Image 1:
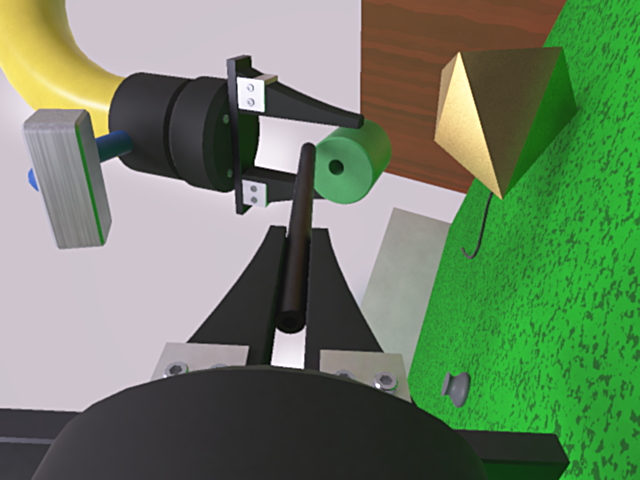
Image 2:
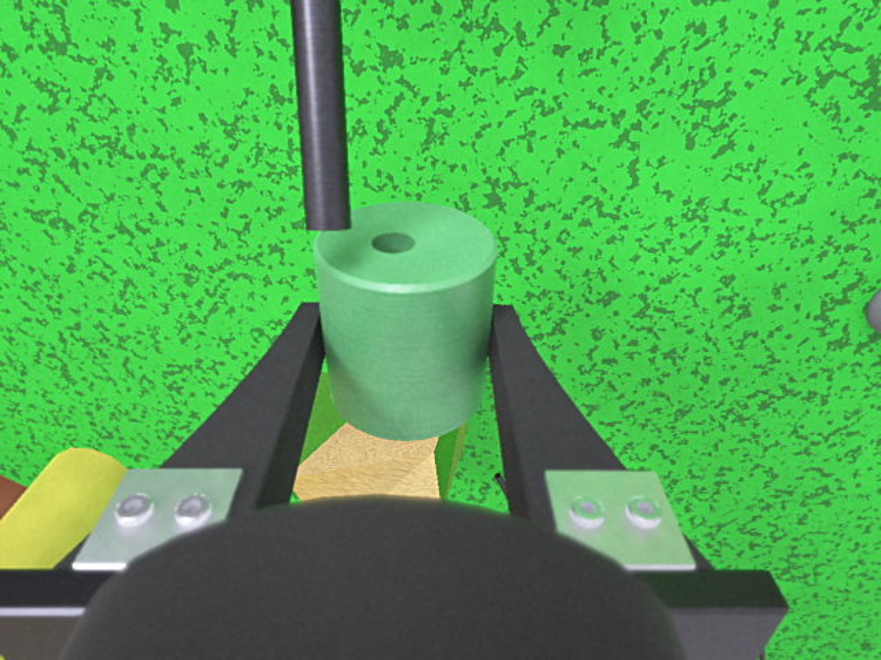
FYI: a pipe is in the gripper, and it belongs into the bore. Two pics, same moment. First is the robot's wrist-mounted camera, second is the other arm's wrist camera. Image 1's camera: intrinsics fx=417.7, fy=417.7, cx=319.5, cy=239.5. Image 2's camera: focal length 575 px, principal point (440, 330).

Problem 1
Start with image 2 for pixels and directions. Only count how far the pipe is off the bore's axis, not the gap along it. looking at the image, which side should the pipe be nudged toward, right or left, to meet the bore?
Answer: right
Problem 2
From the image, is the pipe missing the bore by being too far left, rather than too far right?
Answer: Yes
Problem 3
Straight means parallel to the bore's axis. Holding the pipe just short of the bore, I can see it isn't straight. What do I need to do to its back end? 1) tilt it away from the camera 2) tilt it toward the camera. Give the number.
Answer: 2
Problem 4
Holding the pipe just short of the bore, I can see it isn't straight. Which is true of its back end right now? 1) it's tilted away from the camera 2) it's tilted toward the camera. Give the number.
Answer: 1
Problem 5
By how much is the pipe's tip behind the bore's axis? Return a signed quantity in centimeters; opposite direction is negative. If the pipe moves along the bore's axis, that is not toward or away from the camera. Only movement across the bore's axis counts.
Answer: -1.14
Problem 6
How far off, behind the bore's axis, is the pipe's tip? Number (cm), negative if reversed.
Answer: -1.14
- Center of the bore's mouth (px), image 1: (336, 167)
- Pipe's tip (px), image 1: (308, 149)
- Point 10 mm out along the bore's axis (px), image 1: (329, 173)
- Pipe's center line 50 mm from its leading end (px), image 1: (304, 188)
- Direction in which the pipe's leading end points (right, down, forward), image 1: [0.01, -0.51, 0.86]
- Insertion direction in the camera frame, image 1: [0.36, -0.48, 0.80]
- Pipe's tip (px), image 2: (328, 228)
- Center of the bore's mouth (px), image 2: (393, 242)
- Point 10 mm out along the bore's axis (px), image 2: (392, 197)
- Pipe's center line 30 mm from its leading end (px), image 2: (318, 46)
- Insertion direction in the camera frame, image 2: [-0.02, 0.80, 0.60]
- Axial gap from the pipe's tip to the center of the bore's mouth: 0.95 cm
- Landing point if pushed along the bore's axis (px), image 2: (333, 273)
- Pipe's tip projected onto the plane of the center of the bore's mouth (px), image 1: (315, 144)
